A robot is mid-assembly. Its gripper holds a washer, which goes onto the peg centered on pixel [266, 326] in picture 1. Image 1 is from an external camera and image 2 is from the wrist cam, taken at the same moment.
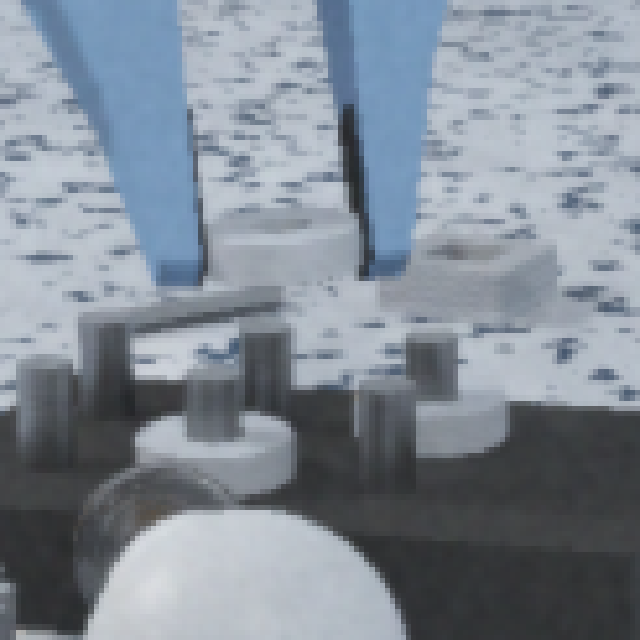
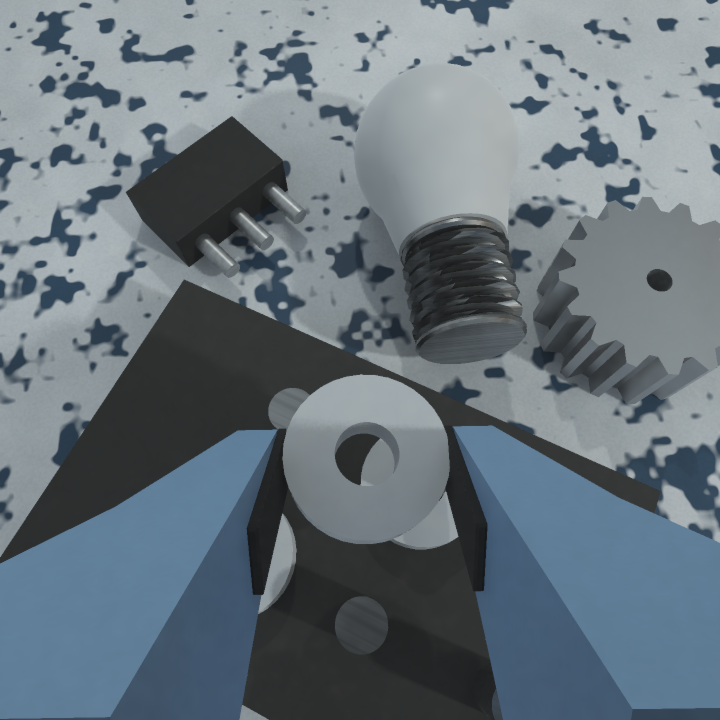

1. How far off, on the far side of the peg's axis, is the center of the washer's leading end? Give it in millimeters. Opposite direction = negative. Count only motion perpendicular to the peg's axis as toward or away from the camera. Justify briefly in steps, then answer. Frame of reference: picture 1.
Leading end at (284, 267), peg at (266, 326)
Gap along the axis ≈ 15.8 mm
Pushed straight on, it lands at (286, 366)
Its miss has a component of 39.8 px nearer to the camera
Scale that way ≈ 1.68 px/mm
Offset = 39.8 / 1.68 = 23.7 mm
Answer: -23.7

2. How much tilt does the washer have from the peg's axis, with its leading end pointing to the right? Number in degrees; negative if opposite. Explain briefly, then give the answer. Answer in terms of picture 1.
Leading end at (284, 267)
10 mm back along its center line: (279, 204)
If it were straight, that would be at (282, 204)
The difference has a component of 3.5 px to the left
At about 6.54 px/mm, that's 3.5 / 6.54 = 0.5 mm
Its rear end leans asin(0.5 / 10) = 3° that way, so its leading end points to the right
Answer: 3
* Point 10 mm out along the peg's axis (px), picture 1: (264, 267)
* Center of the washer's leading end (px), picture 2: (364, 462)
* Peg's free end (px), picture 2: (361, 625)
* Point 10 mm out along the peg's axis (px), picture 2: (361, 628)
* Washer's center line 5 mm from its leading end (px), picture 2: (366, 456)
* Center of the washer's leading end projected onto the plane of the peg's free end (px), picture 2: (363, 480)
